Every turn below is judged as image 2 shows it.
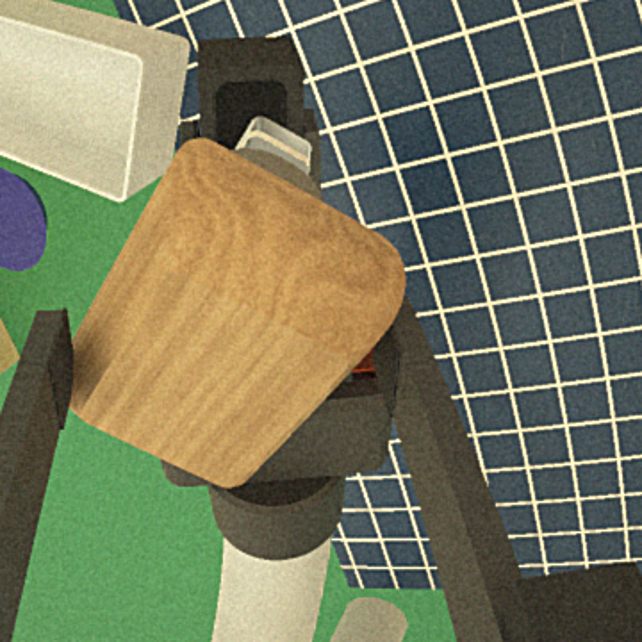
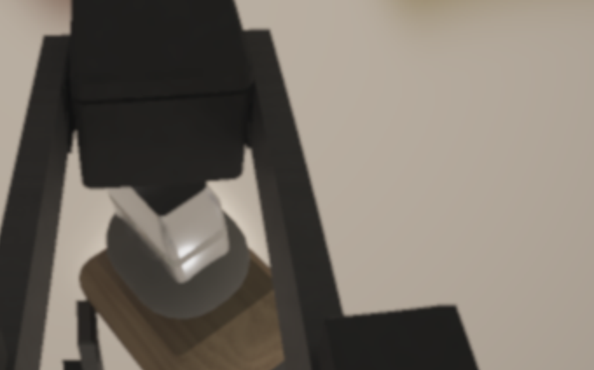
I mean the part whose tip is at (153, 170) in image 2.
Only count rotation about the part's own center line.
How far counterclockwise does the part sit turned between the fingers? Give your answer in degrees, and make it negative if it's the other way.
30
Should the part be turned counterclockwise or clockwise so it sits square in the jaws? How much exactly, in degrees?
30 degrees clockwise
